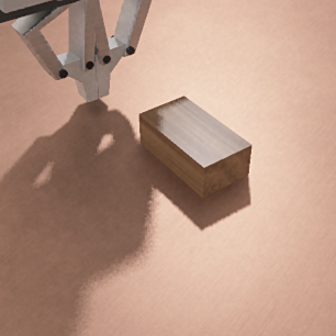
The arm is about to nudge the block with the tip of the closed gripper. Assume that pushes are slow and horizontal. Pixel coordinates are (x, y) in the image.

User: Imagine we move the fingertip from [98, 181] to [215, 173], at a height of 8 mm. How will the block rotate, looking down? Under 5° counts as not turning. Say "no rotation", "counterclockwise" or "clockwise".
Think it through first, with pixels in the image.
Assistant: In the image, it goes mostly right.
The center of mass is at [192, 143].
The push's line passes below the center of mass.
Pushing right, below the center of mass, turns it counterclockwise.
Answer: counterclockwise
